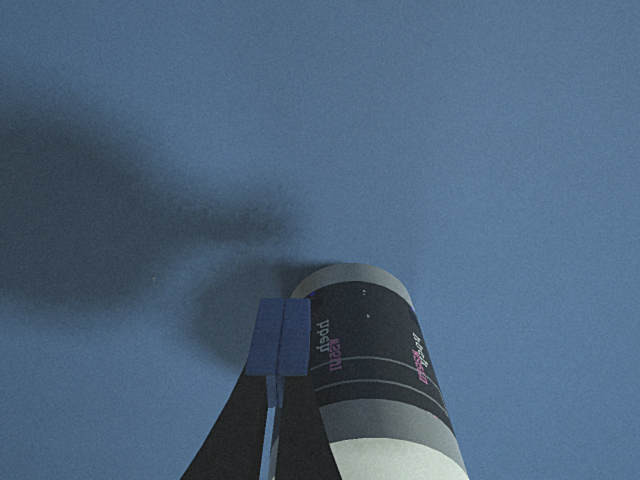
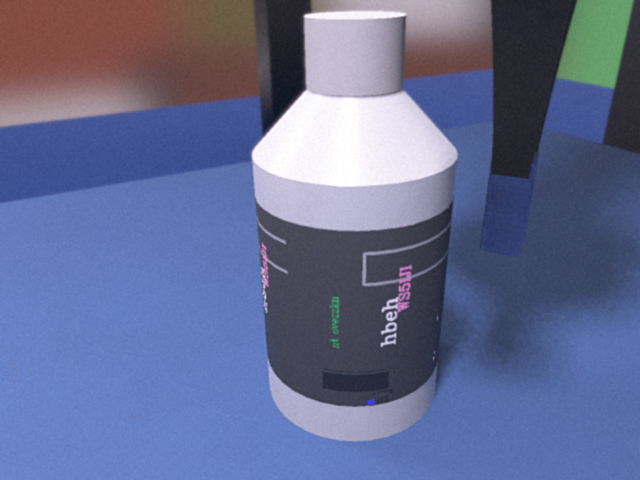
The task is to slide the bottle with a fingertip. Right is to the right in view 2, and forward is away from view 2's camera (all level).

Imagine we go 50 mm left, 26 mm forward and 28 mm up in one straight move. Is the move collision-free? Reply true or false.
false
